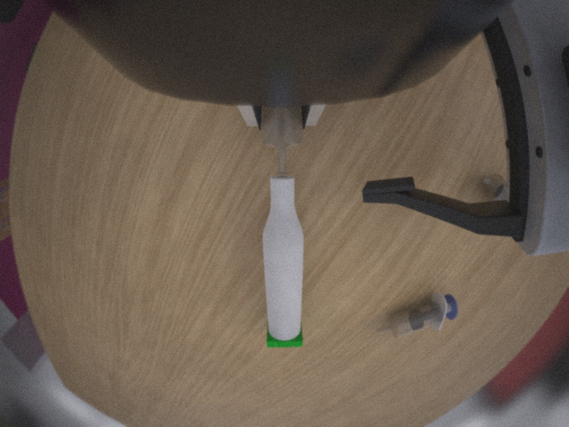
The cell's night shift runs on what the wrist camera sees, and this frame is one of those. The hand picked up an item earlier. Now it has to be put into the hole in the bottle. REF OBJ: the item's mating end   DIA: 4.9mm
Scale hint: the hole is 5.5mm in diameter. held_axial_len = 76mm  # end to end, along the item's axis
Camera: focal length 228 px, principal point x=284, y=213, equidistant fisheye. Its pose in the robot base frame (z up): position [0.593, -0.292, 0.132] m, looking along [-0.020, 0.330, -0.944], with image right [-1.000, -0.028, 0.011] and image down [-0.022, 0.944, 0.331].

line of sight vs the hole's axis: 79.9 degrees
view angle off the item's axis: 80.8 degrees
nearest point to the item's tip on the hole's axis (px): x=282, y=173
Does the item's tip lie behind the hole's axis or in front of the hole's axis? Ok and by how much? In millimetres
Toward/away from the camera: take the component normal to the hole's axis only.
Hard to tell from this view: probably between 4.0 mm in front and 9.0 mm behind. I'd look again from closer, or from another side.
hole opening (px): x=282, y=176
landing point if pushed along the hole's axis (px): x=282, y=176
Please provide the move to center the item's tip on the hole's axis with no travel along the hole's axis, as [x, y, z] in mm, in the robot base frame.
[0.0, 0.0, -0.1]
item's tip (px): x=282, y=173
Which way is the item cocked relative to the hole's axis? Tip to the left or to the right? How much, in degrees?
0.0 degrees
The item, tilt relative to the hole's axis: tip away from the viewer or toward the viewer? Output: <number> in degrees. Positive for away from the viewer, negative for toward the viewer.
+0.1
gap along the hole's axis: 2.0 mm
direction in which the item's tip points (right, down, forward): [0.01, 0.94, 0.33]
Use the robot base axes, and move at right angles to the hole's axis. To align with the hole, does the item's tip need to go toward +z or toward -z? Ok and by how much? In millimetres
Unclear from this view: somewhere between 6.0 mm -z and 7.0 mm +z. I'd look again from closer, or from another side.
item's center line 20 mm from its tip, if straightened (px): x=281, y=133
